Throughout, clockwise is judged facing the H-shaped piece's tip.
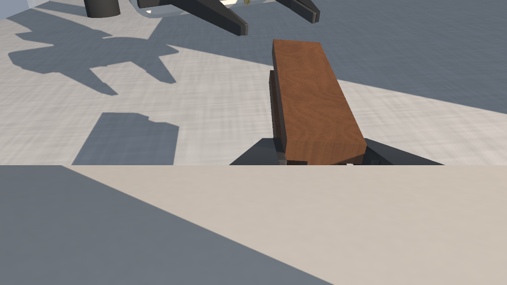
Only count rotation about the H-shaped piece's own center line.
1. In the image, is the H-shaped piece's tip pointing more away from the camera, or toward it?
Away
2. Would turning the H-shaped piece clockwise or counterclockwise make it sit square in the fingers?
Clockwise
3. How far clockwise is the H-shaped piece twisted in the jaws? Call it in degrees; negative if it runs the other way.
-4
